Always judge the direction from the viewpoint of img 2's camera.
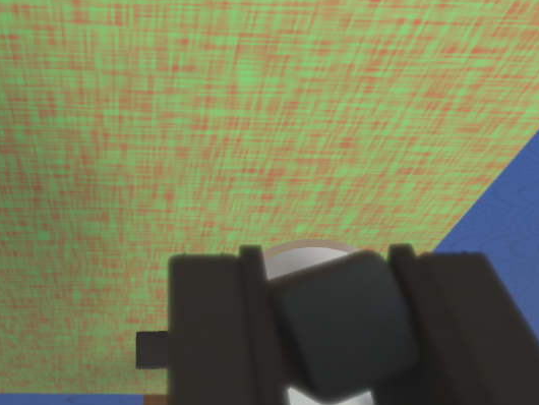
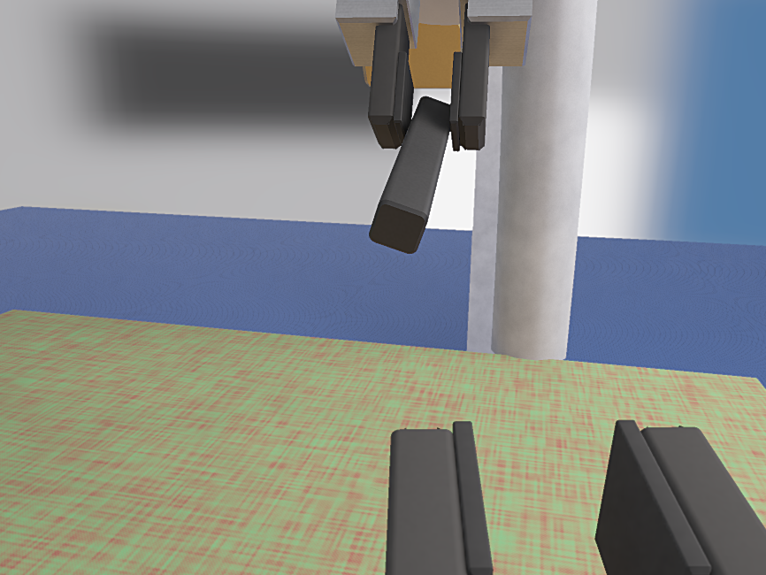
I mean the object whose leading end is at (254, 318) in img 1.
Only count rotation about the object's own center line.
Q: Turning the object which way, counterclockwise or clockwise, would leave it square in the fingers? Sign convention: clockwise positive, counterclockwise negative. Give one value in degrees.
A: -19
